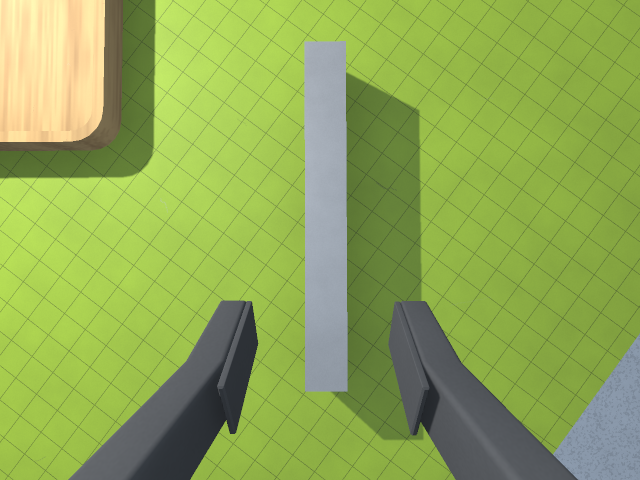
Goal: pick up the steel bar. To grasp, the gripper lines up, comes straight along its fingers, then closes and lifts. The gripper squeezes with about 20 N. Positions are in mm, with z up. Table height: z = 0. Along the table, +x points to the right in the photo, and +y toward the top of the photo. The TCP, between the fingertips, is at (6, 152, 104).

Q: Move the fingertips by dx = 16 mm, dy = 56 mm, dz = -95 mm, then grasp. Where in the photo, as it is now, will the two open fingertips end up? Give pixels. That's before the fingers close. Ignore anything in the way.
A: (309, 208) and (381, 208)

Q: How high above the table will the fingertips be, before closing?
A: 10 mm

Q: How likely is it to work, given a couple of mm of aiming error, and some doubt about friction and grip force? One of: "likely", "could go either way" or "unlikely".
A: could go either way

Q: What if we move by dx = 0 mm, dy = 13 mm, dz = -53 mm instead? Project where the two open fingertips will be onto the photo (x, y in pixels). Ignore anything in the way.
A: (277, 275) and (368, 275)

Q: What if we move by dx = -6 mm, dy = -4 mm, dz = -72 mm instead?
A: (272, 299) and (353, 299)

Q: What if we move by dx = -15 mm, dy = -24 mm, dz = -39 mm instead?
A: (243, 350) and (343, 350)

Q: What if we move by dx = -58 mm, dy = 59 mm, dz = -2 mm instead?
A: (109, 168) and (240, 168)

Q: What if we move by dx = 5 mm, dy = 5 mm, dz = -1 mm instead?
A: (268, 307) and (402, 308)

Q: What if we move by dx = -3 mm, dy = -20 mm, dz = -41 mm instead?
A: (268, 341) and (367, 342)

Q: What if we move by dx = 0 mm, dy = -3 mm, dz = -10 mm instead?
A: (261, 324) and (385, 325)

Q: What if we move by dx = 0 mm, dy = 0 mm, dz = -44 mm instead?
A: (274, 301) and (371, 301)
